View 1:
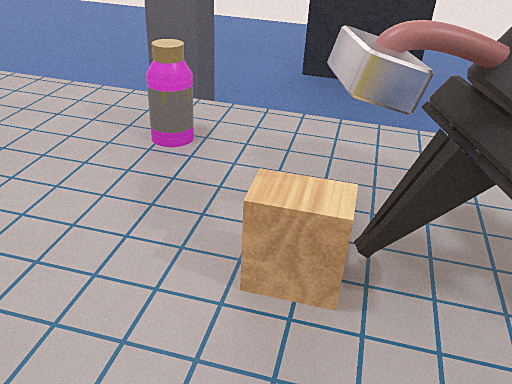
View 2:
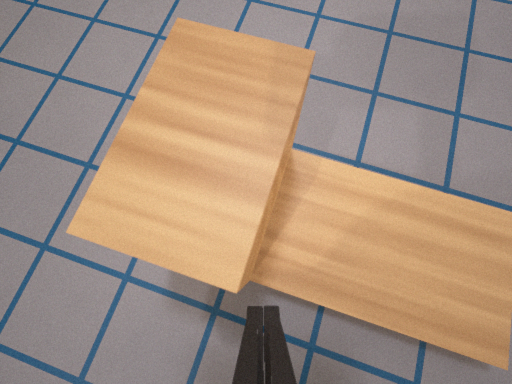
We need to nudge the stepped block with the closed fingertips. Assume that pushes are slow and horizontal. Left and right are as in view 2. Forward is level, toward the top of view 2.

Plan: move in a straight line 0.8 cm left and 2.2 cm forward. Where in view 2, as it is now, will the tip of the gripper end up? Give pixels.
(241, 254)

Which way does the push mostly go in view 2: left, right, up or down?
up

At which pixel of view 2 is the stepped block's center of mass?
(276, 202)

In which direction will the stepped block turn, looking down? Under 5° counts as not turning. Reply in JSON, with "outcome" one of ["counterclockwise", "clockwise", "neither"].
{"outcome": "clockwise"}
